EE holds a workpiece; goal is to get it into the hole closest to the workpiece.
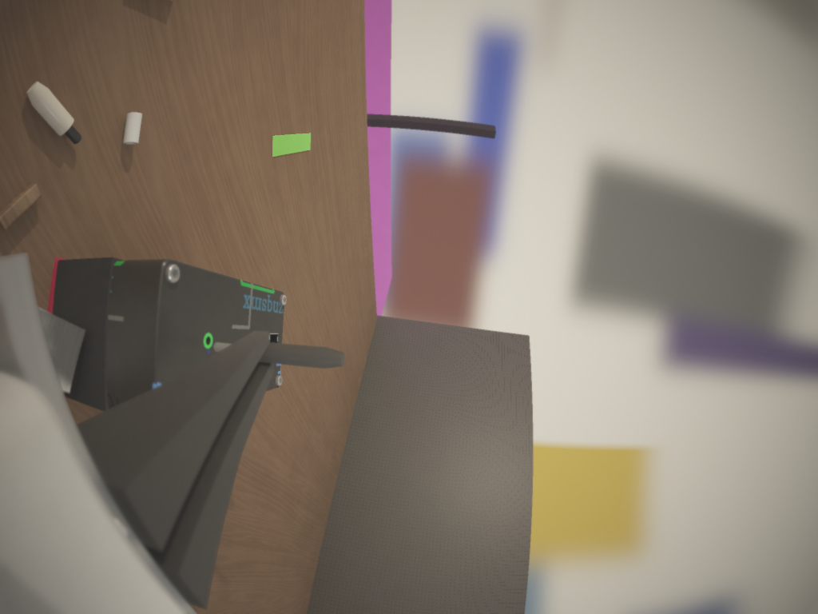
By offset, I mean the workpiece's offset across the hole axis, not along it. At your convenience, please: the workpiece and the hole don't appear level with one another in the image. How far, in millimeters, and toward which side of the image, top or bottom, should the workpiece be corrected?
Toward the top, 2.3 mm
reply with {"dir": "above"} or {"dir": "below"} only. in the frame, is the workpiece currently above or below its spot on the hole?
{"dir": "below"}
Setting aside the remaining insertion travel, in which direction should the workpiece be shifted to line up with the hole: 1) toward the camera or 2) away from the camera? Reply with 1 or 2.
2
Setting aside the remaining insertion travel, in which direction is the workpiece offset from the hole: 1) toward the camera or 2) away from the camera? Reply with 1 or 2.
1
